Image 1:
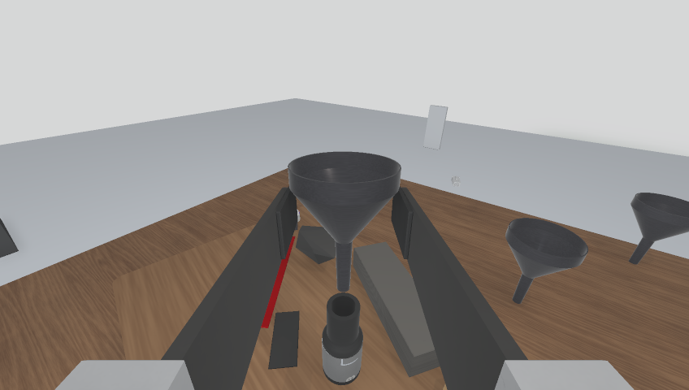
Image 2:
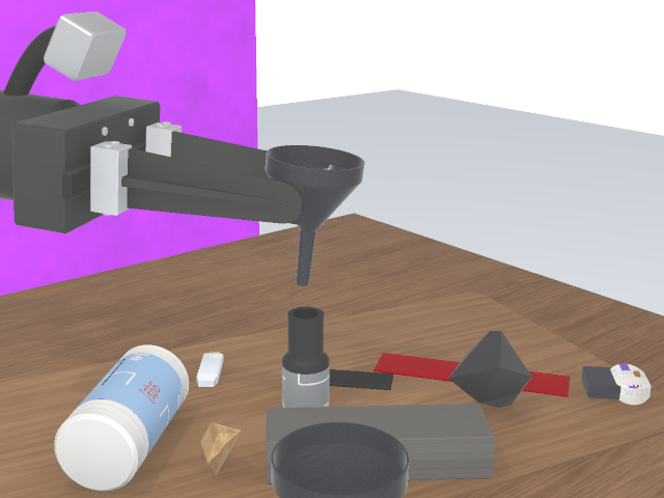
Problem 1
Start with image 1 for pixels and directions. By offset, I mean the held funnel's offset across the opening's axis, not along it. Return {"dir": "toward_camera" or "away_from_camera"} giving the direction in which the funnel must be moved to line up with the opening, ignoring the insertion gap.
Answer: {"dir": "away_from_camera"}
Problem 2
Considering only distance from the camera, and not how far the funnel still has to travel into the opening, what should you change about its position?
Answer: Move it farther from the camera
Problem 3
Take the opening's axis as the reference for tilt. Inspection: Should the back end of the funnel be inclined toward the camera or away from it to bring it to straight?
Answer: The back end should be inclined 5.6° toward the camera.
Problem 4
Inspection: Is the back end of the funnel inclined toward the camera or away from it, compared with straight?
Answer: The back end is inclined 5.6° away from the camera.
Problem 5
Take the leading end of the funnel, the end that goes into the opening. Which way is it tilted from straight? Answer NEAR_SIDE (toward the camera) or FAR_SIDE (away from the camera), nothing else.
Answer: NEAR_SIDE
